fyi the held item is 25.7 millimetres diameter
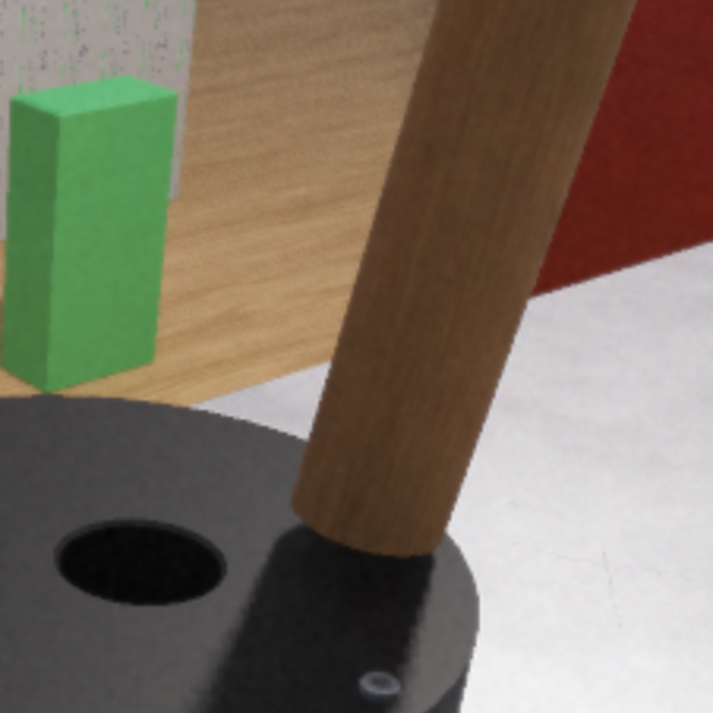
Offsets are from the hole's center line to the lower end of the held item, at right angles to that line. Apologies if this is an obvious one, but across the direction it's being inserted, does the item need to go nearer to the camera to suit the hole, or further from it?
nearer
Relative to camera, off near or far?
Far
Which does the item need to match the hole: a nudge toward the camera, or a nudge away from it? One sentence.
It needs a nudge toward the camera.
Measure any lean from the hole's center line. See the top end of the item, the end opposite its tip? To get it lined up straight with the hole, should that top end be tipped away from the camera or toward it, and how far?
Toward the camera, 3 degrees.
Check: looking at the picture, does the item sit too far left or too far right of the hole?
Too far right
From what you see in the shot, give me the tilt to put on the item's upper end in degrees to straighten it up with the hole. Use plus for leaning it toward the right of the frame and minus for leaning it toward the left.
-8°
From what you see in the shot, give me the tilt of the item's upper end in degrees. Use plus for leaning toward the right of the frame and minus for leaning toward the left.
8°
